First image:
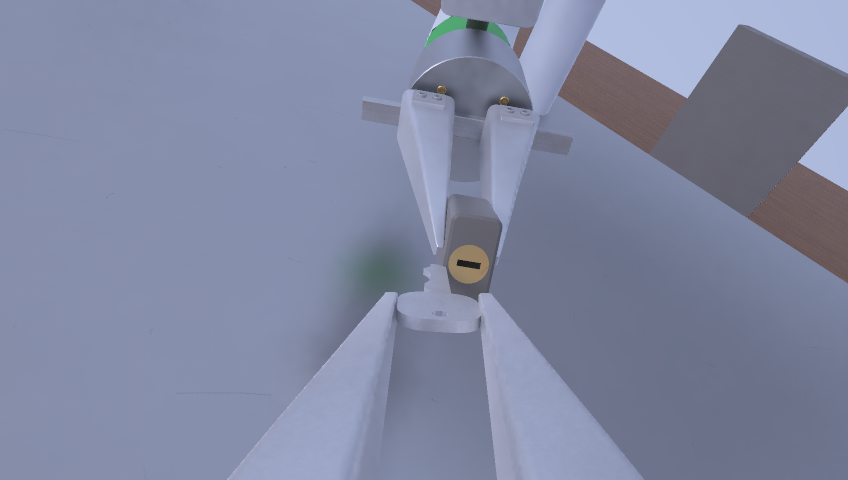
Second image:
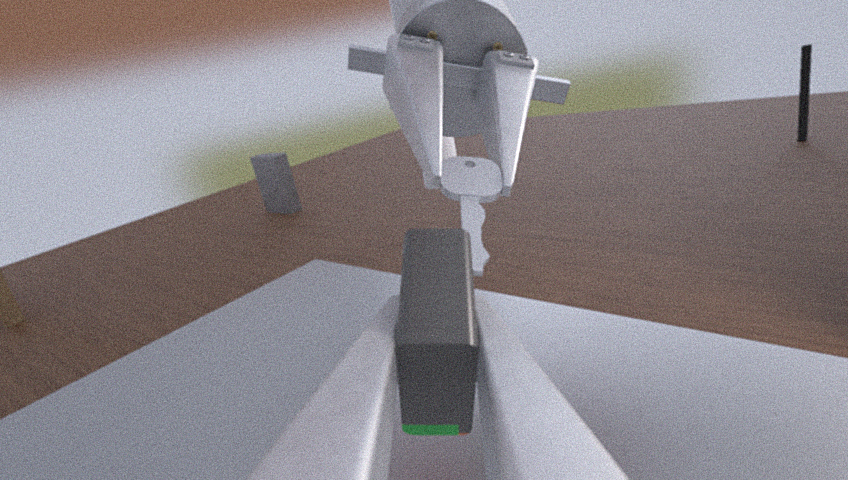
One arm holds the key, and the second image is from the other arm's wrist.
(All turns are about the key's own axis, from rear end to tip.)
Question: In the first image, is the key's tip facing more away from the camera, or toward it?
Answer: away
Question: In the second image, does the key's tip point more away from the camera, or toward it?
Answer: toward
